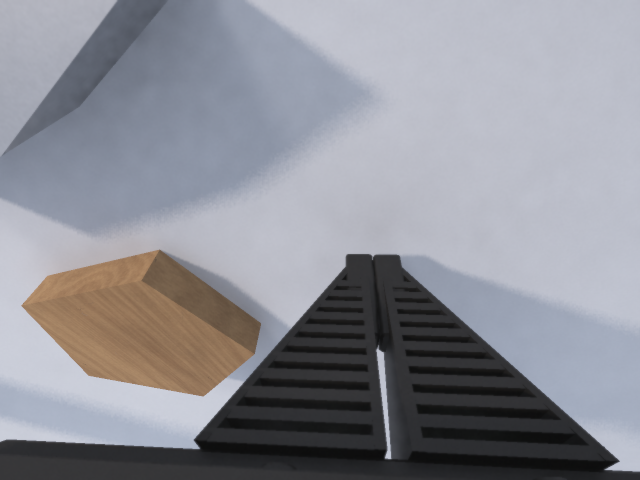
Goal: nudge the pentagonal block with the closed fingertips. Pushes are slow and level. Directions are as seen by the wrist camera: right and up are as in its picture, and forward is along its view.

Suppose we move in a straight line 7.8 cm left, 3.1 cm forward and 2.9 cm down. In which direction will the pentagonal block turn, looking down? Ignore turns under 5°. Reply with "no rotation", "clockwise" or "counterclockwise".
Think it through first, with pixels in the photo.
The push goes from [371, 262] to [152, 333].
In the photo, it goes mostly left.
The center of mass is at [153, 333].
The push's line passes through the center of mass.
Pushing left, through the center of mass, slides it with almost no turn.
Answer: no rotation
